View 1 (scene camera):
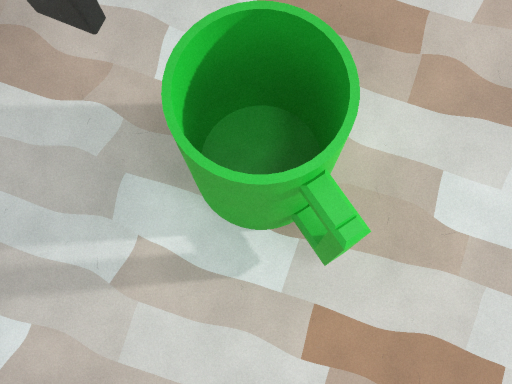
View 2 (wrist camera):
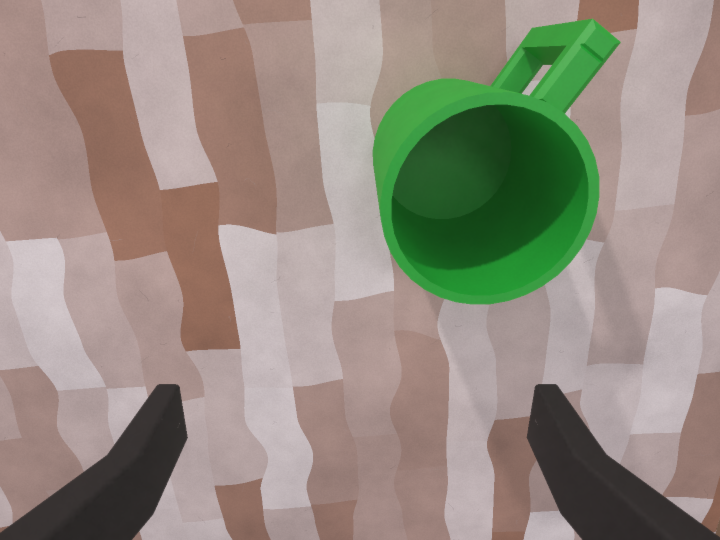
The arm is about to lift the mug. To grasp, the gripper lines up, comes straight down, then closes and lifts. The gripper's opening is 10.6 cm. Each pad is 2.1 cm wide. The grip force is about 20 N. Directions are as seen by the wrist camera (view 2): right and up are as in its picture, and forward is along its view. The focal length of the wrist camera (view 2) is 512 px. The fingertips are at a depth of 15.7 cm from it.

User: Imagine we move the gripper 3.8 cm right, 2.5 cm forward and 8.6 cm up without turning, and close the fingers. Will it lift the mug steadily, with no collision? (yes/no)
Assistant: yes

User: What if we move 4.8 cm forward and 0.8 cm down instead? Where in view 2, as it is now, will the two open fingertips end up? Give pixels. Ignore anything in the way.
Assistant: (225, 399) and (490, 399)

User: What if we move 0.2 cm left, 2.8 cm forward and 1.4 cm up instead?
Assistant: (205, 351) and (499, 351)

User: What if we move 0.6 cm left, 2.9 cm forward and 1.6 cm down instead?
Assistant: (196, 435) and (488, 435)

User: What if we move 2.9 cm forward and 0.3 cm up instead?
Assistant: (211, 381) and (503, 381)
